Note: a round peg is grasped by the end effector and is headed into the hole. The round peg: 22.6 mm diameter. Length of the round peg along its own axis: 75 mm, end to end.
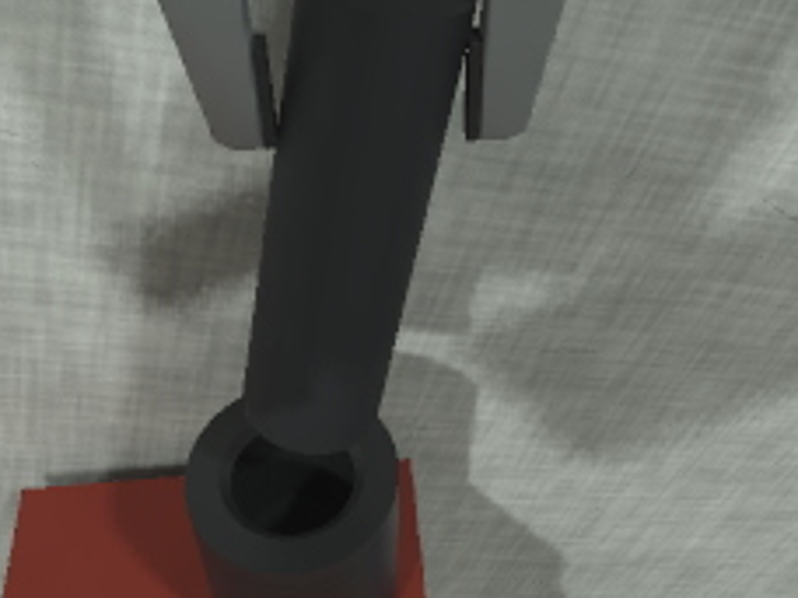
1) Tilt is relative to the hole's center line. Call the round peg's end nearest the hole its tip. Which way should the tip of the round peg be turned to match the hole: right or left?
Right
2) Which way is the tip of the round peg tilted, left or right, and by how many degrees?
Left, 11 degrees
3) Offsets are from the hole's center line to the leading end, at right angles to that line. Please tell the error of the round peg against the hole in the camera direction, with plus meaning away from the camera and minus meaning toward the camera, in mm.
-2.0 mm
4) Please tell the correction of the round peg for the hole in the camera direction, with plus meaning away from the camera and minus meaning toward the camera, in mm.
+2.0 mm
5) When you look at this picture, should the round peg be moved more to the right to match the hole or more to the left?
left
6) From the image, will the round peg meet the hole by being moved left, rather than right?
Yes
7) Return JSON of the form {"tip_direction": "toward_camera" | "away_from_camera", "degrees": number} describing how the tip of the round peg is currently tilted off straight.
{"tip_direction": "toward_camera", "degrees": 9}
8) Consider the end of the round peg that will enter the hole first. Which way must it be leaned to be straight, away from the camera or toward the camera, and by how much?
Away from the camera, 9°
